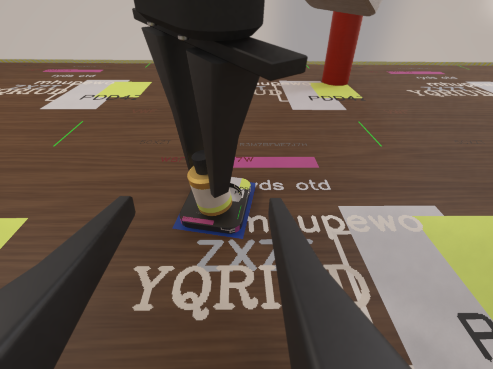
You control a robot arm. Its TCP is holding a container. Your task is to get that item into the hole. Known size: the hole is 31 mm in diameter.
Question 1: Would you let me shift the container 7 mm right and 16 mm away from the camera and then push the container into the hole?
Not yet. Tilt the container's back end 8 degrees right and 3 degrees towards the camera, pivoting on its leading end. Then make that move, and push it straight in.
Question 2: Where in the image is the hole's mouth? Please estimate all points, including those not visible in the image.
(223,194)
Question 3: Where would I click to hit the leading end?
(215,205)
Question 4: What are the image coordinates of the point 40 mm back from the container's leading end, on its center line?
(203,163)
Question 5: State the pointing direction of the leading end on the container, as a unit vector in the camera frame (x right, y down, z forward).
[0.15, 0.76, 0.63]
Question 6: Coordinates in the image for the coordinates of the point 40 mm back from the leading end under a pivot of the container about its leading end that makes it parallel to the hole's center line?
(211,164)
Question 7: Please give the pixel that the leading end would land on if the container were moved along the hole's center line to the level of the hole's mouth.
(216,208)
